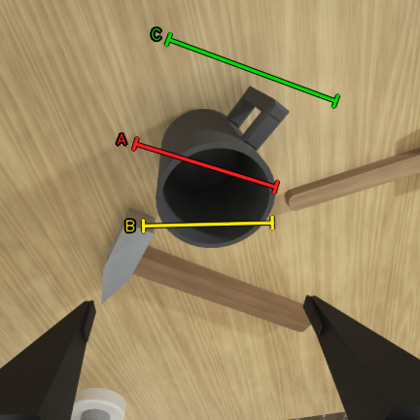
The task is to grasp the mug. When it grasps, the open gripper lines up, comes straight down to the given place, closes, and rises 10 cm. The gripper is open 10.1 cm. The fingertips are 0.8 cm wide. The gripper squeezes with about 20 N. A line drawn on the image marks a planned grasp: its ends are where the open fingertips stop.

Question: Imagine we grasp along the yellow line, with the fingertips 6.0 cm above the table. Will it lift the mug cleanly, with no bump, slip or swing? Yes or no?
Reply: No
